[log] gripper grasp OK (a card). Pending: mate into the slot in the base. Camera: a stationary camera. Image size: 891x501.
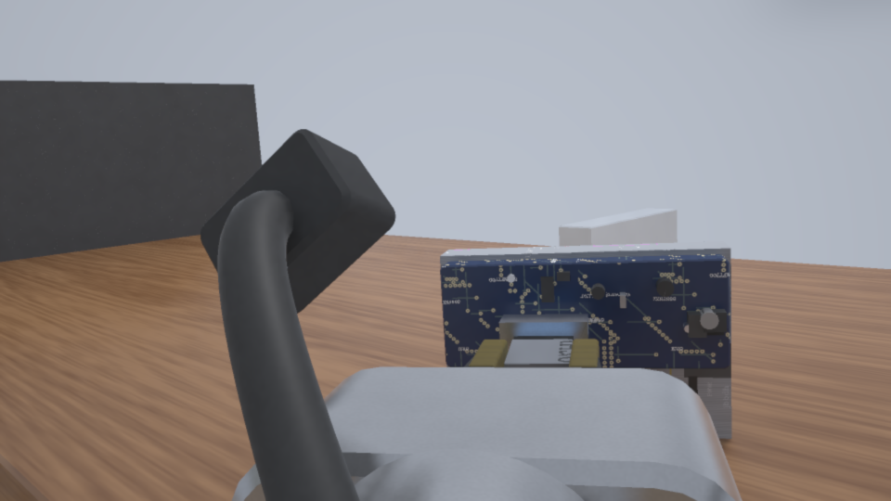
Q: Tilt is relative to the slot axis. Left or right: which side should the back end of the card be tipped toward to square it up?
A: Left
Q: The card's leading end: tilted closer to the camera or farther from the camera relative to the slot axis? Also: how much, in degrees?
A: farther, 1 degree
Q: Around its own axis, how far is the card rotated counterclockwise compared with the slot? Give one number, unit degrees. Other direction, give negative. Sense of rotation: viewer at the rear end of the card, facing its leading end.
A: 0
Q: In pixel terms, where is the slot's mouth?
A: (543, 338)
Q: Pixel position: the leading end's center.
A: (542, 341)
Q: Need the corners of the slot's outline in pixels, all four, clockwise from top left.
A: (513, 336), (573, 335), (573, 341), (513, 341)
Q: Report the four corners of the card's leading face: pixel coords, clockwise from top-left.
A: (512, 339), (572, 338), (572, 344), (512, 344)
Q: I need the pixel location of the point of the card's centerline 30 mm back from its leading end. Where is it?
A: (537, 364)
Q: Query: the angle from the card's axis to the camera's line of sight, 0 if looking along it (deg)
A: 16 degrees
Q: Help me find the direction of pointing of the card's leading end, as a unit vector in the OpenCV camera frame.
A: [0.18, -0.16, 0.97]
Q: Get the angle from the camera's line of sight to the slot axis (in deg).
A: 16 degrees
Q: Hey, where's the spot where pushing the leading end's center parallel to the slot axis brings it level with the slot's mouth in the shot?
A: (543, 338)
